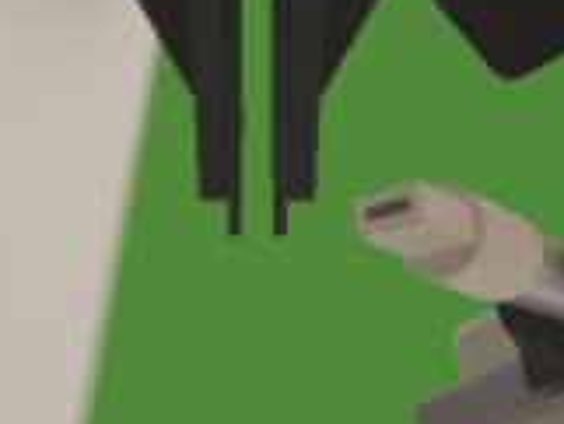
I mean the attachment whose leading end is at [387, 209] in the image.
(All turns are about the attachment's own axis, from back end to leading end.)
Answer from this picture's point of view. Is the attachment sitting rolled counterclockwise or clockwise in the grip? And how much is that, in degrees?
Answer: 13 deg clockwise

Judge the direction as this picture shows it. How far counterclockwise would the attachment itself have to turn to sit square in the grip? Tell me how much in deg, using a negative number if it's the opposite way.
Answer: 13

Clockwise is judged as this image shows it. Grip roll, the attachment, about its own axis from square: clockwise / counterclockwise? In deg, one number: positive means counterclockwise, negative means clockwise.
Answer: -13

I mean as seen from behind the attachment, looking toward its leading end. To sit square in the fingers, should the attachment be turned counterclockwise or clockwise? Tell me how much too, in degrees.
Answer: 13 deg clockwise
